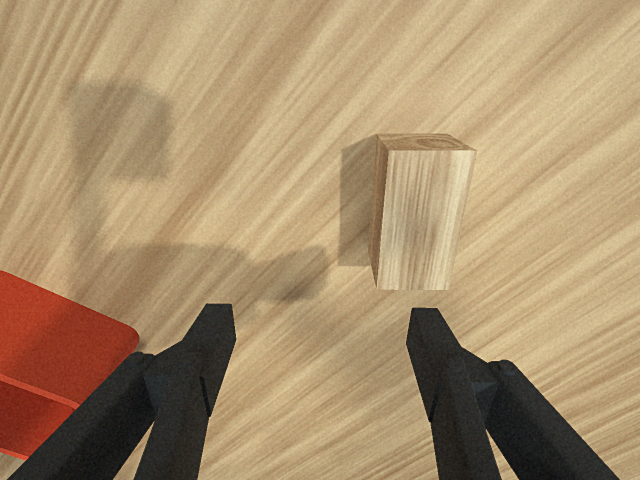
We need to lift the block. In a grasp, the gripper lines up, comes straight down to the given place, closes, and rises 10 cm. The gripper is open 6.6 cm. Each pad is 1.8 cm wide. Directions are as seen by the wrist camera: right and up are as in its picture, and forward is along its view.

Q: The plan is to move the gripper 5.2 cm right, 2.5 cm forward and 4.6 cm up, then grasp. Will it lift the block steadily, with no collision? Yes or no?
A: No

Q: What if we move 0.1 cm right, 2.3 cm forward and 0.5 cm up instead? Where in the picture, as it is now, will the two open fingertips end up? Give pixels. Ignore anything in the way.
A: (250, 299) and (398, 302)

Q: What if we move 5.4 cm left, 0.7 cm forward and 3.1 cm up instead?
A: (105, 240) and (269, 243)
